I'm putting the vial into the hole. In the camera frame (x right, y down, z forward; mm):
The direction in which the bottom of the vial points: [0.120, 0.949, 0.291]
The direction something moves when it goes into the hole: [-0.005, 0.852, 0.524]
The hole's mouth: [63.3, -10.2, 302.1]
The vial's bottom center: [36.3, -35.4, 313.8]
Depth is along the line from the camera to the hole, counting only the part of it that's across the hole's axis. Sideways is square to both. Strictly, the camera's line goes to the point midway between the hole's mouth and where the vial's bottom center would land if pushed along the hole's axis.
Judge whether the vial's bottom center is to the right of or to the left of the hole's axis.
Left
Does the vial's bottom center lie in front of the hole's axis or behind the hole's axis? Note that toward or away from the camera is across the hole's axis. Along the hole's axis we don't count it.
Behind
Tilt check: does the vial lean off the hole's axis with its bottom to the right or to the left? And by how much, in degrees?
Right, 10°
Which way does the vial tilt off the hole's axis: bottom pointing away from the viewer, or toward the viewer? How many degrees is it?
Toward, 13°
